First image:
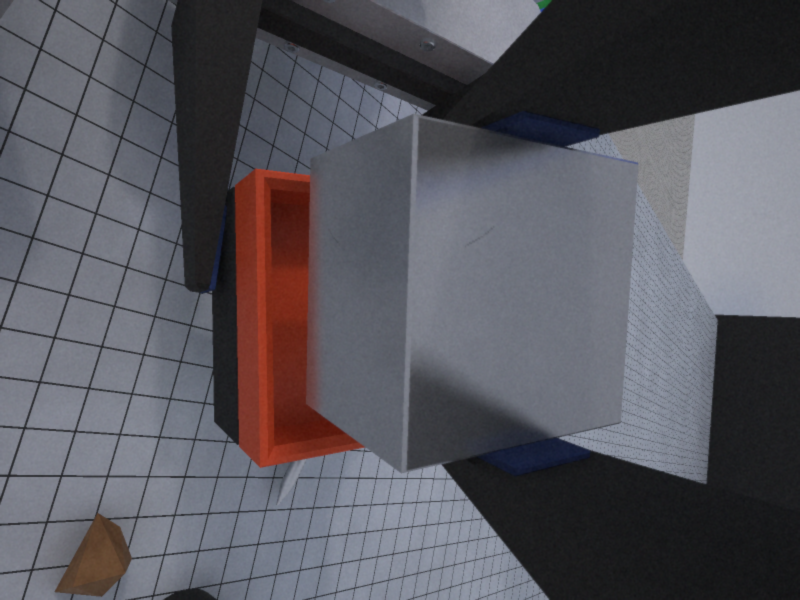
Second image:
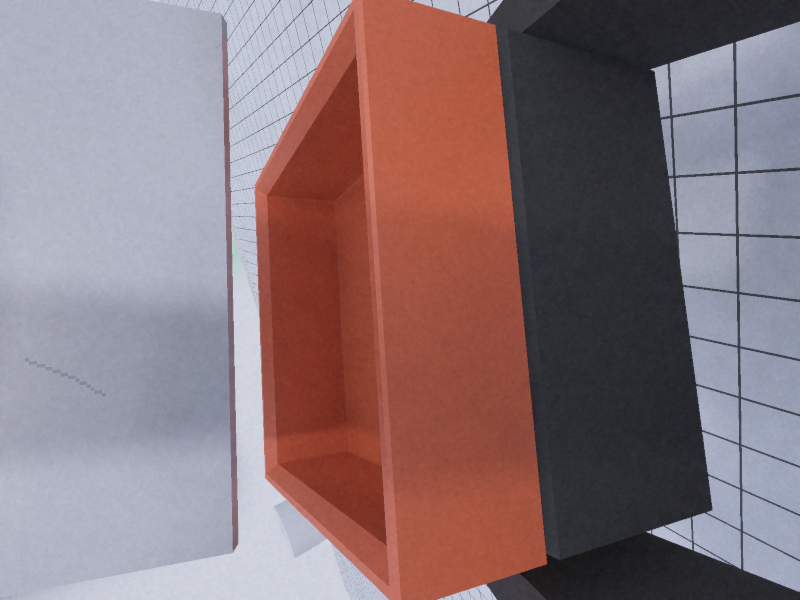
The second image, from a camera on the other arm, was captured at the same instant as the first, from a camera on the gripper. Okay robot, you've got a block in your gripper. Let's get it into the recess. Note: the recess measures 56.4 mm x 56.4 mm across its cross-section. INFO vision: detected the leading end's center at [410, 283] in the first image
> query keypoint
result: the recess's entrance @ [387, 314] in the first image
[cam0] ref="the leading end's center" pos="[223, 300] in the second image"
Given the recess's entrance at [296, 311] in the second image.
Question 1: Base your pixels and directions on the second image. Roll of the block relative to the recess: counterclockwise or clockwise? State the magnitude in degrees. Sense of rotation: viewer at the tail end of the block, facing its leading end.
0°
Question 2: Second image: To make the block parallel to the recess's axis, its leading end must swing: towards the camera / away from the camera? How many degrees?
away, 5°
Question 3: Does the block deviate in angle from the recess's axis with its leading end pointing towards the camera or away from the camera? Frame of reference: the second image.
towards
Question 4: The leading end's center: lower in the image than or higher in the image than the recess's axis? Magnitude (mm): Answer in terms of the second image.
higher, 1.7 mm
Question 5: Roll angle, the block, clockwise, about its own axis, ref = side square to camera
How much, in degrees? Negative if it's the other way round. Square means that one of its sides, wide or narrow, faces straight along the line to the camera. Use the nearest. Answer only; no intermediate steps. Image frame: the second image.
-7
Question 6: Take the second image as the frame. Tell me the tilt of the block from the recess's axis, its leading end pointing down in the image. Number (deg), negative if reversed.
0
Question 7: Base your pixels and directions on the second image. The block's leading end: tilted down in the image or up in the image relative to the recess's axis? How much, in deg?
0°
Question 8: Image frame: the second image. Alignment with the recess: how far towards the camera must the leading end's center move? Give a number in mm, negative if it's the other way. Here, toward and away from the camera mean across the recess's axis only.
-6.9
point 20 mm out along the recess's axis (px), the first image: [435, 316]
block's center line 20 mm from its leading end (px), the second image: [47, 303]
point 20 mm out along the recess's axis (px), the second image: [155, 314]
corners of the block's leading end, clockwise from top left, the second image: [227, 23], [238, 543], [221, 453], [216, 188]
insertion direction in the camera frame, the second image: [0.90, -0.01, 0.44]
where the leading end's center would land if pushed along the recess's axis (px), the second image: [308, 299]
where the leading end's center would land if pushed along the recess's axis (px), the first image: [384, 285]
